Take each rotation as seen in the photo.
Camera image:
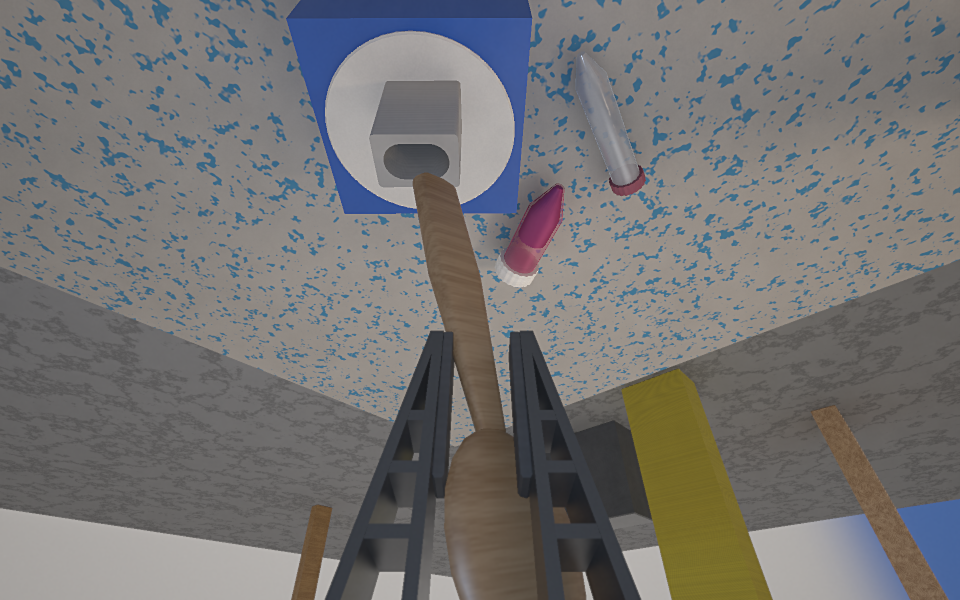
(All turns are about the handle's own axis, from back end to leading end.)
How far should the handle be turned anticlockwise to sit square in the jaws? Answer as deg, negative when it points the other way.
32
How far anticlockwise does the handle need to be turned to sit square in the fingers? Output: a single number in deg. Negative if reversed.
32
